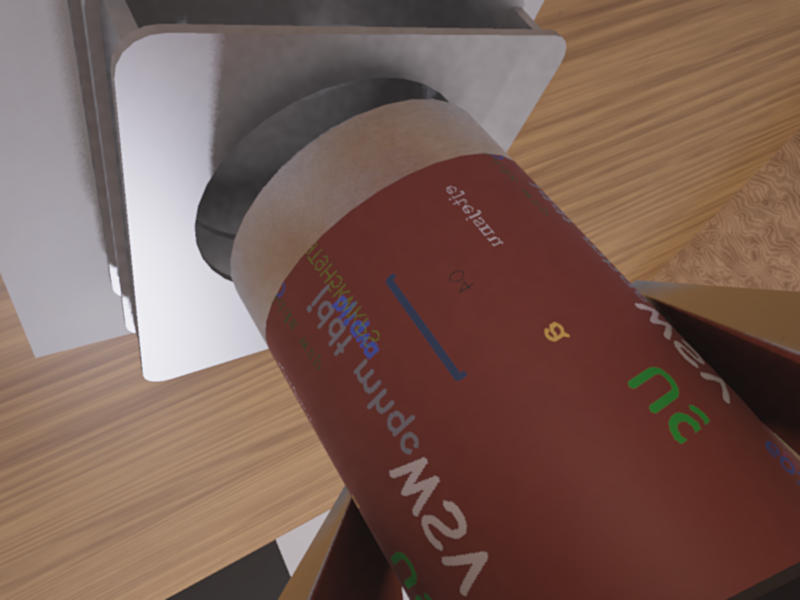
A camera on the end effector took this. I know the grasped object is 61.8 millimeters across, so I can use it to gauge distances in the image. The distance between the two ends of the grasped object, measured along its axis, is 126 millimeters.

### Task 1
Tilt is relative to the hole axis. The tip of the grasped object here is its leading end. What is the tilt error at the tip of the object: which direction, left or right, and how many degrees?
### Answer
Left, 4°

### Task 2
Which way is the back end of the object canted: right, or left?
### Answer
It's canted right.
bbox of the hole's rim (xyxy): [195, 78, 460, 288]
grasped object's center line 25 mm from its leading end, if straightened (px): (418, 309)
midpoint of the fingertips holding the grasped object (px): (499, 384)
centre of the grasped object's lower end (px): (362, 217)
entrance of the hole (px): (338, 201)
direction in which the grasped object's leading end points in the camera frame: [-0.53, -0.75, 0.39]

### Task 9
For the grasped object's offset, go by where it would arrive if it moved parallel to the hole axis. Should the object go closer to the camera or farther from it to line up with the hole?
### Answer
Farther

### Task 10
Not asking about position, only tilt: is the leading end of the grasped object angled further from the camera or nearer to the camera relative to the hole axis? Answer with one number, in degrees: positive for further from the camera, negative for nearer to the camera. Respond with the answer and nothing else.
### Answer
1
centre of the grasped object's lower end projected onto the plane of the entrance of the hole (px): (347, 192)
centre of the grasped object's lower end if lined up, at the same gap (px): (353, 226)
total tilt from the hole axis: 4 deg
